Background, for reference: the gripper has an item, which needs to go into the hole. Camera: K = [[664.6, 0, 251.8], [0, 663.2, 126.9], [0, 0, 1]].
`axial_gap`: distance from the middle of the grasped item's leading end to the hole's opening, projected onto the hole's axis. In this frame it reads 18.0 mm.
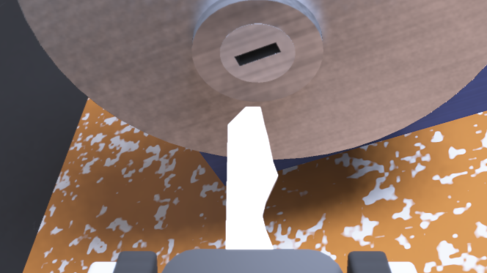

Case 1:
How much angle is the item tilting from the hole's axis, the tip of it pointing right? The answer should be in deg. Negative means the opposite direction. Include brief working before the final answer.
Tip at (252,109)
20 mm back along its center line: (252,232)
If it were straight, that would be at (252,210)
The difference has a component of 0.6 px left
At about 7.0 px/mm, that's 0.6 / 7.0 = 0.1 mm
Its tail end leans asin(0.1 / 20) = 0° that way
So: 0
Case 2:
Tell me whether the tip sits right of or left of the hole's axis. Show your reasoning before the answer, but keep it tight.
Tip at (252,109), hole at (257,54)
Gap along the axis ≈ 18.0 mm
Pushed straight in, it lands at (252,39)
Its miss has a component of 4.5 px left
Scale that way ≈ 5.56 px/mm
Offset = 4.5 / 5.56 = 0.8 mm
So: left
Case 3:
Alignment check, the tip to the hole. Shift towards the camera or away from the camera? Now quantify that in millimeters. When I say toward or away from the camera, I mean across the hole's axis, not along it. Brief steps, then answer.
Tip at (252,109), hole at (257,54)
Gap along the axis ≈ 18.0 mm
Pushed straight in, it lands at (252,39)
Its miss has a component of 14.5 px towards the camera
Scale that way ≈ 4.36 px/mm
Offset = 14.5 / 4.36 = 3.3 mm
So: 3.3 mm away
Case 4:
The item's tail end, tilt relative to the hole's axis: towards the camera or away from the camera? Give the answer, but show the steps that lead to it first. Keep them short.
If it were straight, the item would be seen about 44° from end-on
It's seen about 65° from end-on
Its tail end leans 65 - 44 = 21° away from the camera, so its tip points towards the camera
So: away
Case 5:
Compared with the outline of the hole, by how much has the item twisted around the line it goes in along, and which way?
Clockwise, 24°.
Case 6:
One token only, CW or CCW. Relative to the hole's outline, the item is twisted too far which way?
CW
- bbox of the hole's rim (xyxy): [234, 41, 281, 66]
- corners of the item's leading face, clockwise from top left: (245,107), (260,107), (260,112), (245,112)
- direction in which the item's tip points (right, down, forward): [0.00, -0.92, 0.39]
